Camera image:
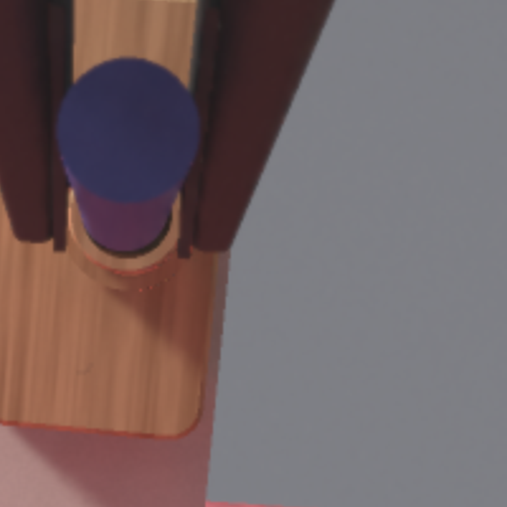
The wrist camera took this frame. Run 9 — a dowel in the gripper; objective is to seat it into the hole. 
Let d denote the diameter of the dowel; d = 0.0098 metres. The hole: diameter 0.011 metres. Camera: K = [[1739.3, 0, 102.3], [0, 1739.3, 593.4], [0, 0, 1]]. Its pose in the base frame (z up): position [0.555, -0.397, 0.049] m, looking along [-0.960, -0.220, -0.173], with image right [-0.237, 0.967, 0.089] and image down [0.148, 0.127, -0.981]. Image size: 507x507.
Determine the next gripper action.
It's lined up and straight, so slide it straight in.
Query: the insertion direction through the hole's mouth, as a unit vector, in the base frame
[-0.98, -0.21, 0.00]
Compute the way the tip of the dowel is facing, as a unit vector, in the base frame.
[-0.97, -0.23, -0.02]
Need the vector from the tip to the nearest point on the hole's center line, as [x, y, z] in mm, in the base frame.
[0.0, 0.0, 0.0]
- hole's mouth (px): [127, 212]
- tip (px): [124, 206]
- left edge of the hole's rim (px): [81, 212]
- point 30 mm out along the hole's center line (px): [121, 199]
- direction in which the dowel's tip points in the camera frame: [0.01, -0.15, 0.99]
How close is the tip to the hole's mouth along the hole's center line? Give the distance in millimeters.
Can't tell exactly when looking along the axis: about 0 to 19 mm. A look from the side would help.
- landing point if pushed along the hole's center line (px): [127, 213]
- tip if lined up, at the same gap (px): [124, 206]
